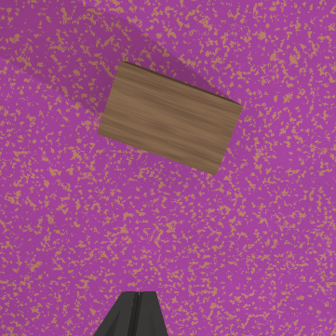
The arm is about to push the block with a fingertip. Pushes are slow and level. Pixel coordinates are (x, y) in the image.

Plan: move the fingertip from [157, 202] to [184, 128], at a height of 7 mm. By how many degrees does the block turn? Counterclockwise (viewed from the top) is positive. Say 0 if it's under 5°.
26
